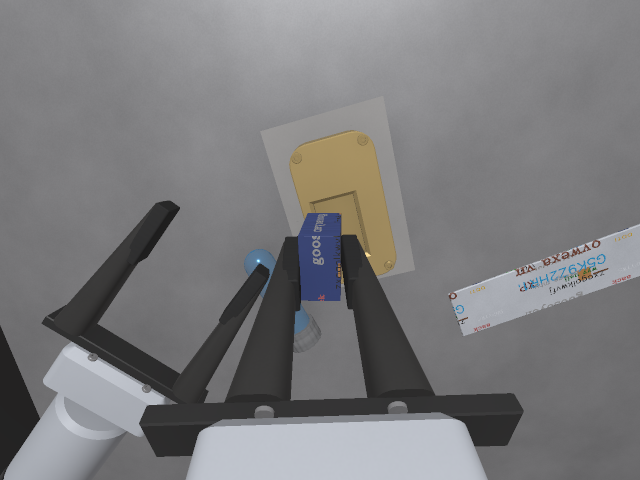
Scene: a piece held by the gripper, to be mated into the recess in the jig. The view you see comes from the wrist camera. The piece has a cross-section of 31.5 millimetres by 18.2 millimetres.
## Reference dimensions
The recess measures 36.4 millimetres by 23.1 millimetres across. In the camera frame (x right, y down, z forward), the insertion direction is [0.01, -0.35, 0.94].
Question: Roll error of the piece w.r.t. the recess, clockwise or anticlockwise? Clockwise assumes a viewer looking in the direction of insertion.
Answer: Clockwise
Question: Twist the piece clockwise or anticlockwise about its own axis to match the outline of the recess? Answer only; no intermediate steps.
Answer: Anticlockwise
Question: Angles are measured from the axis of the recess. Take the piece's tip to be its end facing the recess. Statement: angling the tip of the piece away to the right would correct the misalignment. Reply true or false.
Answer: false
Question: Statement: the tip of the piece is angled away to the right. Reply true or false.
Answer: true
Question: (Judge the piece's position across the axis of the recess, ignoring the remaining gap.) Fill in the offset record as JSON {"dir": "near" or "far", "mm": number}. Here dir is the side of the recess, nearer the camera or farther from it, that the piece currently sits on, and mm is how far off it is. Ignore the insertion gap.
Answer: {"dir": "far", "mm": 2.4}
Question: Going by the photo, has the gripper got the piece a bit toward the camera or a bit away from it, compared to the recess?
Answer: A bit away from the camera, 2.4 mm.
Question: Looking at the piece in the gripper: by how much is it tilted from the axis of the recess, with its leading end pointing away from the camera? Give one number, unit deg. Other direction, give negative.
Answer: 1
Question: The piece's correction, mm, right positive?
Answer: 9.5 mm
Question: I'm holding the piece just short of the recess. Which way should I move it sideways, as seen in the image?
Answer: Right.
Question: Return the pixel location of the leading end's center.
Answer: (325,240)
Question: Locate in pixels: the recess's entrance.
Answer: (340,229)
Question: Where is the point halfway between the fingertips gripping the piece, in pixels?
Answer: (321,249)
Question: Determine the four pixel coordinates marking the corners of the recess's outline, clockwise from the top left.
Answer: (313,205), (353,194), (367,253), (329,262)
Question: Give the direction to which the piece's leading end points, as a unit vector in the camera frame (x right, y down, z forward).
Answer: [0.09, -0.34, 0.94]
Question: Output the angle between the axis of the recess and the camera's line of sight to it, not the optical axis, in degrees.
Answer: 18°
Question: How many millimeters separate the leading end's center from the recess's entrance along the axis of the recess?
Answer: 8.2 mm
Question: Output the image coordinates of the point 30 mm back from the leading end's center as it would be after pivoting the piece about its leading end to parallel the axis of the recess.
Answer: (325,262)
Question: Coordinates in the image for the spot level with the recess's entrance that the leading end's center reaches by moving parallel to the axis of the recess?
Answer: (324,235)
